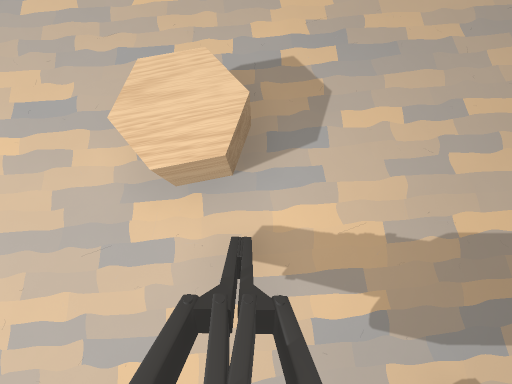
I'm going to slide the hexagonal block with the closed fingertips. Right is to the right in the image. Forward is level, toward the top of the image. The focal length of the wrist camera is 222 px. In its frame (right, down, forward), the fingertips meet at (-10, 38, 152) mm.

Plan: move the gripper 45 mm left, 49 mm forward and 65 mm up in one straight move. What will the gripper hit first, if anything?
Nothing

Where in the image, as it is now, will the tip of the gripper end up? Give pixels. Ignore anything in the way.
(132, 139)

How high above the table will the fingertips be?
72 mm
